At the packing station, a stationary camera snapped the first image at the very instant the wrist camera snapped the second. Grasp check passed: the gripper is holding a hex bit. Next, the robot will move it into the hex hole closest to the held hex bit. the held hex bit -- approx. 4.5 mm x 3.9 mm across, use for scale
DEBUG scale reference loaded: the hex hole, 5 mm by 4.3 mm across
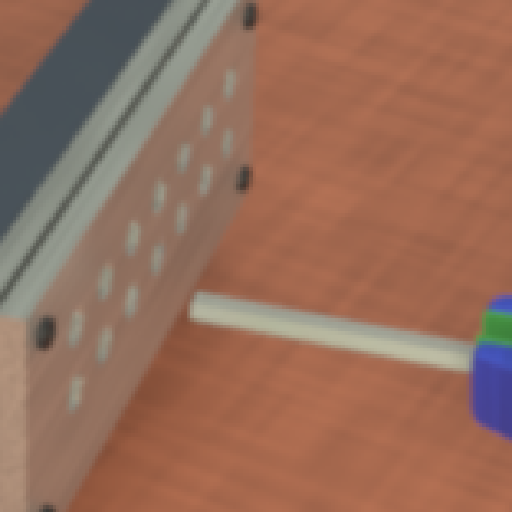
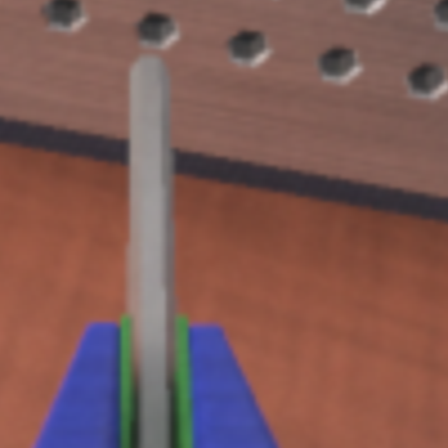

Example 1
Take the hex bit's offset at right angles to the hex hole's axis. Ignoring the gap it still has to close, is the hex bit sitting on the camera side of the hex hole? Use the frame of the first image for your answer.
Yes
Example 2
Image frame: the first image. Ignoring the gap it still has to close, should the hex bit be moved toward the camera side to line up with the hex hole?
No
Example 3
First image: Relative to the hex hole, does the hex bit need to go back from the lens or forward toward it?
Back from the lens, 2 mm.
